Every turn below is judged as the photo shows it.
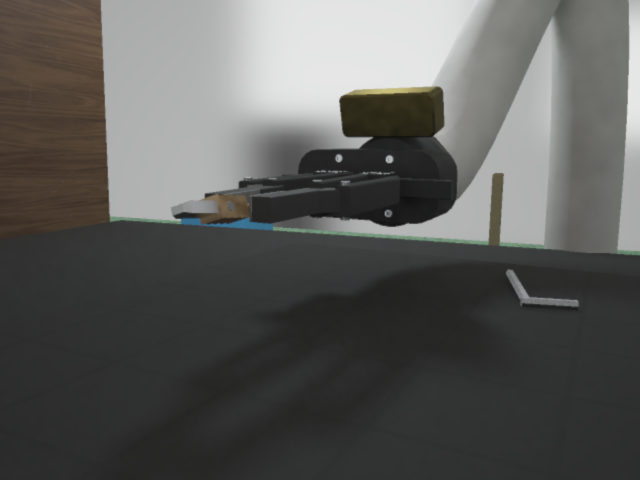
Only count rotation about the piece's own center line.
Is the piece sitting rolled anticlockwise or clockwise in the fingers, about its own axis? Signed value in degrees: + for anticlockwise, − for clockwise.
18

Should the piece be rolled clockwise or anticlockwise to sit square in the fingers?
Clockwise
